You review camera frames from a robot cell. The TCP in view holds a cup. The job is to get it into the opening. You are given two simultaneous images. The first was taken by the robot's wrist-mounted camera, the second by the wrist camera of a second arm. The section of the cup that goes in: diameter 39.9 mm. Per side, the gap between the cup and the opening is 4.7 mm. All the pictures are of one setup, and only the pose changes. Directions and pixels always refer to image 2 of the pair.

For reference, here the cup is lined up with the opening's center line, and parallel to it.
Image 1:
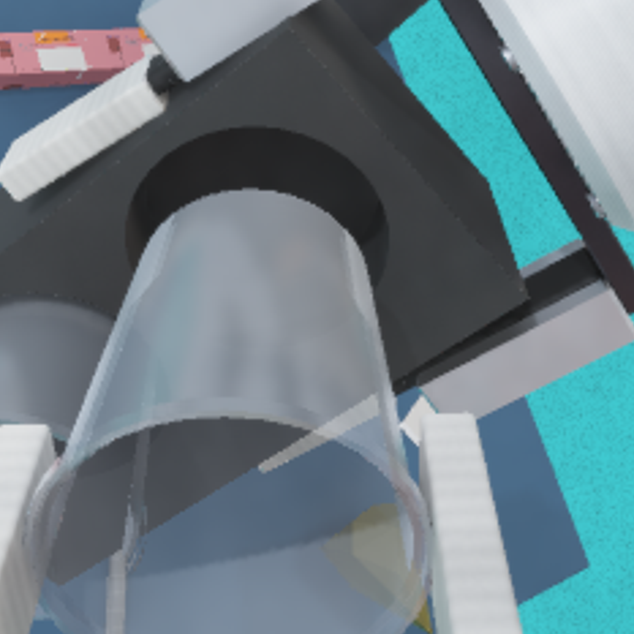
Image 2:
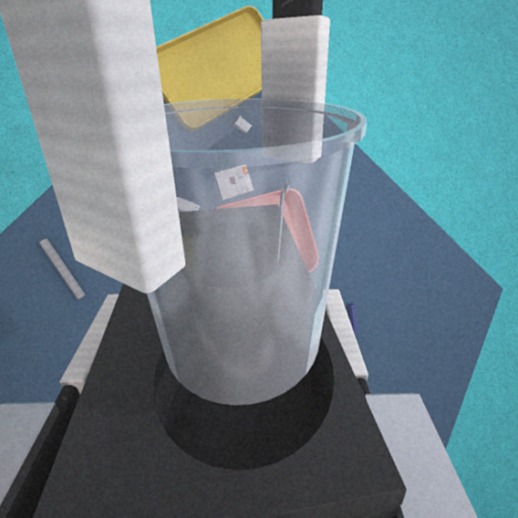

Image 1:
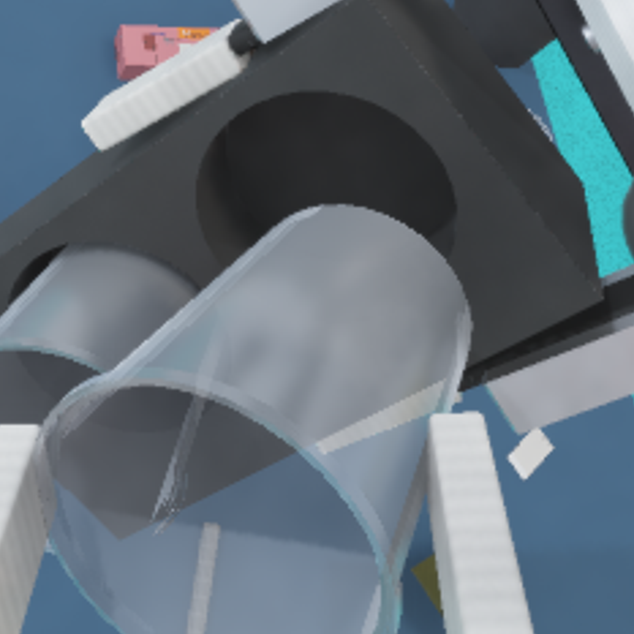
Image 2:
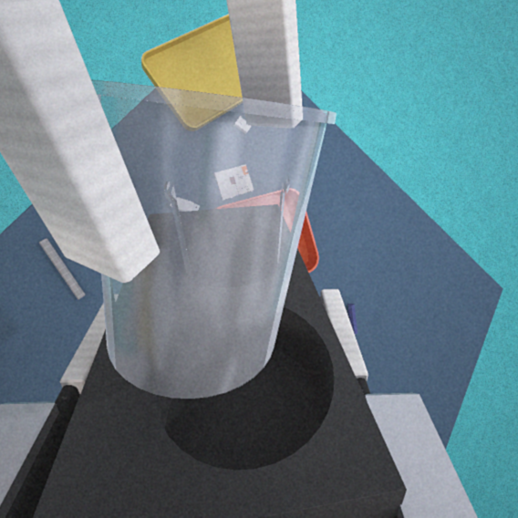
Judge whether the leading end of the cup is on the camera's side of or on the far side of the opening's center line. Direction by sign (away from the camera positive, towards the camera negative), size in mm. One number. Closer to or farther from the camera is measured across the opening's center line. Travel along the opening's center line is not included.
-1
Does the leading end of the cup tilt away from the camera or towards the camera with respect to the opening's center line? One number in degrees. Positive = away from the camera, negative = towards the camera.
-8
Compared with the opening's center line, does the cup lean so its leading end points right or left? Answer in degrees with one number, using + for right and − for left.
-10
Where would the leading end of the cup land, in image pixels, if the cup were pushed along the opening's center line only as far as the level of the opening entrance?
x=201, y=374
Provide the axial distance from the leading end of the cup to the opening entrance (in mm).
17

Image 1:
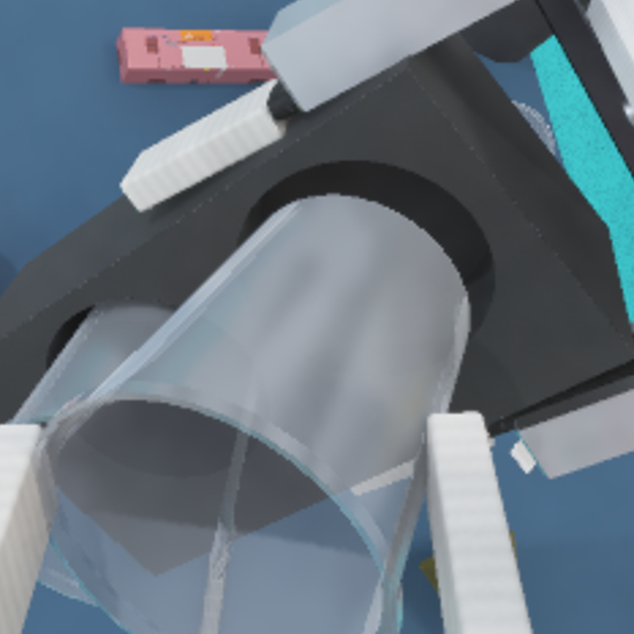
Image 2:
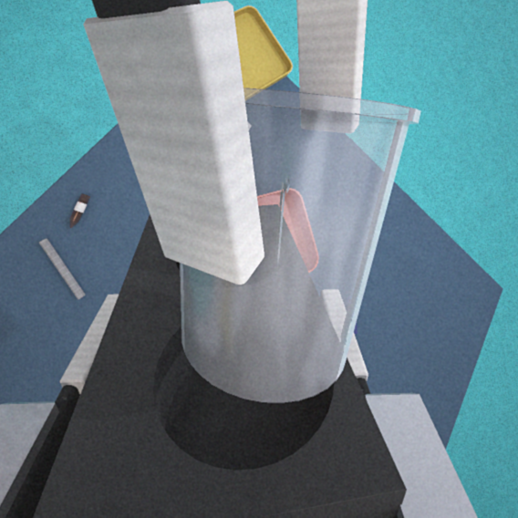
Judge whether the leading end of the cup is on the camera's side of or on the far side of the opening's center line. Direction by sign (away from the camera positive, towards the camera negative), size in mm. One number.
-4
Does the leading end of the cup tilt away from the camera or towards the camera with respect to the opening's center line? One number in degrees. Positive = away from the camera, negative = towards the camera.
-11
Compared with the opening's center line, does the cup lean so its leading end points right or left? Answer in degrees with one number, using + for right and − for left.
-7
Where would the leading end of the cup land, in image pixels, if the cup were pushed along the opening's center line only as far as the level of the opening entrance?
x=264, y=375
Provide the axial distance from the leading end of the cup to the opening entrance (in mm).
16

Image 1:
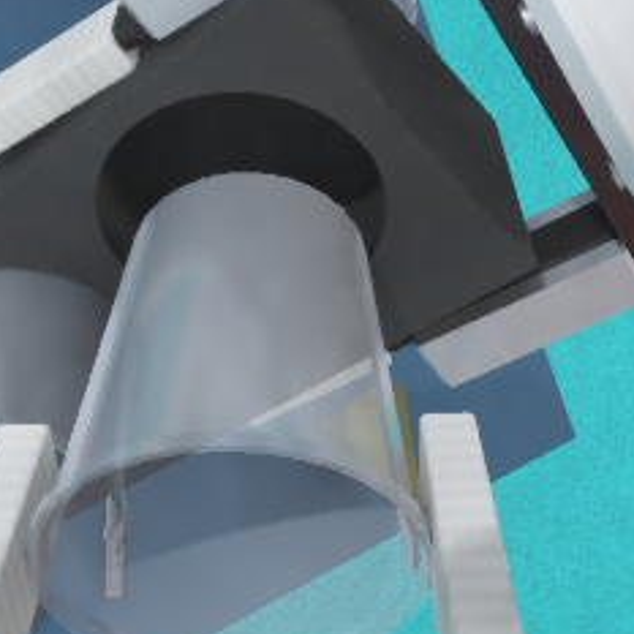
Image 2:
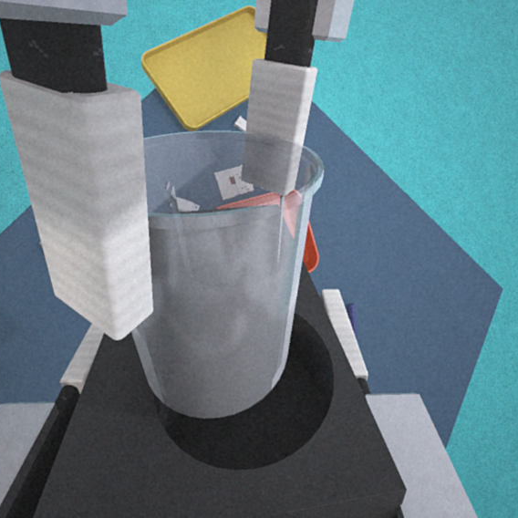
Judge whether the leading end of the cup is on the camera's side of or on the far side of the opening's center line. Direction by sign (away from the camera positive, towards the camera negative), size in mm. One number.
4
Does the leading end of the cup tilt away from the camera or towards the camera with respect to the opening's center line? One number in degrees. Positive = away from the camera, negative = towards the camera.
1
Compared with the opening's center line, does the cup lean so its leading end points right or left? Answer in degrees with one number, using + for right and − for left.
-1
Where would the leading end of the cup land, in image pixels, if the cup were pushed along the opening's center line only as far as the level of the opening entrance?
x=218, y=353
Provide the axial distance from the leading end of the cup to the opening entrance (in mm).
4

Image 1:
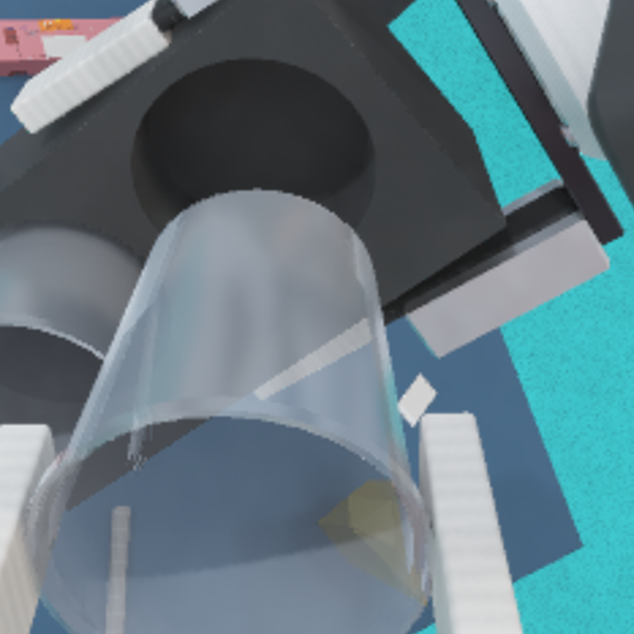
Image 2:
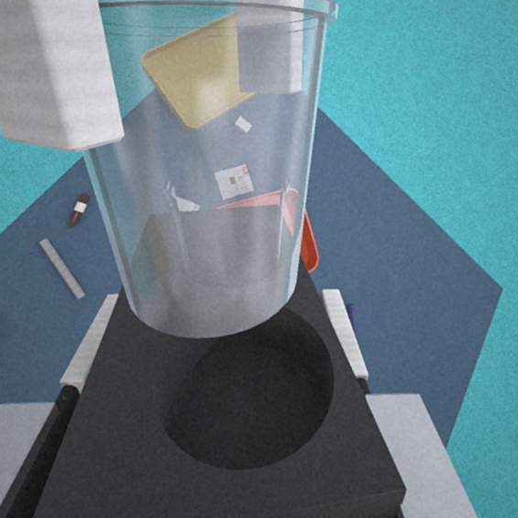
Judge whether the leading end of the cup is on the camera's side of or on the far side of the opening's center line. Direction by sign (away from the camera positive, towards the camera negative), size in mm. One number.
2
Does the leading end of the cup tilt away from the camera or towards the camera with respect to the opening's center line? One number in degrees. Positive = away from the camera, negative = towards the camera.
-1
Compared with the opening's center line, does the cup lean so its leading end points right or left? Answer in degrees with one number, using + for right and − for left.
0
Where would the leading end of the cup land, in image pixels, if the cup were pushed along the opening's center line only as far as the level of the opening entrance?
x=222, y=360
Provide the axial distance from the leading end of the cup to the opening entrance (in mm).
31
